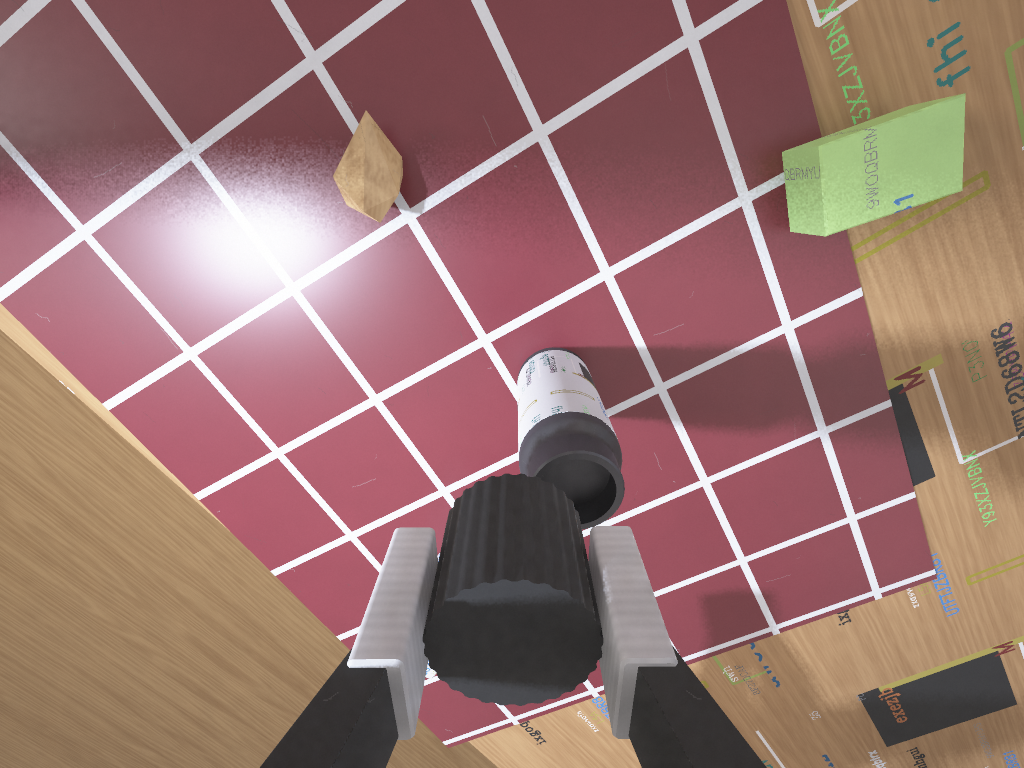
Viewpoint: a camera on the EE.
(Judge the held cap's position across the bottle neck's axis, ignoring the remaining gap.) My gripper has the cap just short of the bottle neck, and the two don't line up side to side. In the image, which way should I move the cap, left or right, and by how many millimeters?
Right, 17 mm
